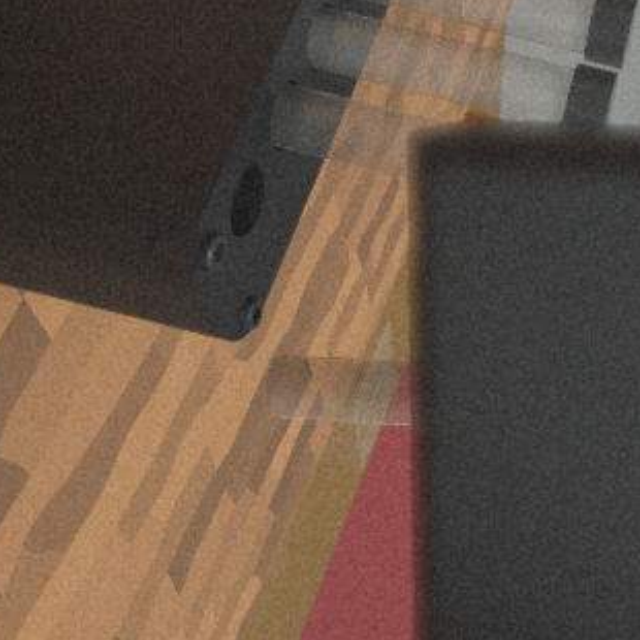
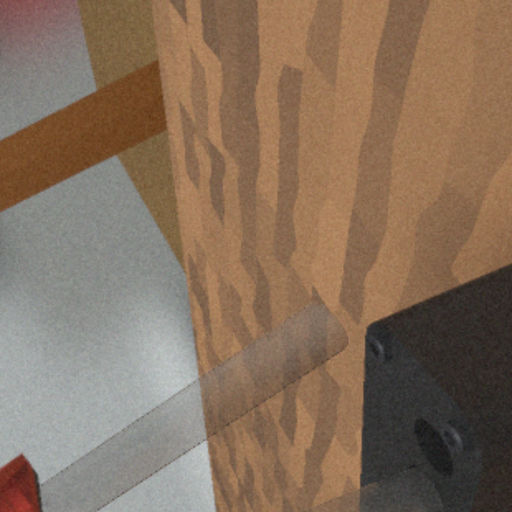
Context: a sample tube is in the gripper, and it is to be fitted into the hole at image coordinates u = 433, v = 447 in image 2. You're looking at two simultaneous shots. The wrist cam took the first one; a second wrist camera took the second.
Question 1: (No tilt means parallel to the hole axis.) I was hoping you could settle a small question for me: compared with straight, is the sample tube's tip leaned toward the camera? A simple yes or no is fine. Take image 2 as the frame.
Yes
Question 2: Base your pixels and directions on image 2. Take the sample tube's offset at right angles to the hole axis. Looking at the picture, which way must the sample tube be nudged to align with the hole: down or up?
Down
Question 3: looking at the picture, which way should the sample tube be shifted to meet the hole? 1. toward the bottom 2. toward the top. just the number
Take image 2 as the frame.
1
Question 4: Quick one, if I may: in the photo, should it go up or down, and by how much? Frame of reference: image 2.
Down, 24.8 mm
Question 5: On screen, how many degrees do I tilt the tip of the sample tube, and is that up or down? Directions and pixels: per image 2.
11°, down
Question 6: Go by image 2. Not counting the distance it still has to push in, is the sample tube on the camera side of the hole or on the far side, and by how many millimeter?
On the camera side, 7.9 mm.
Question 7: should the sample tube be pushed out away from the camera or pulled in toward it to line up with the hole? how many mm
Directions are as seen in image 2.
pushed out away from the camera, 7.9 mm
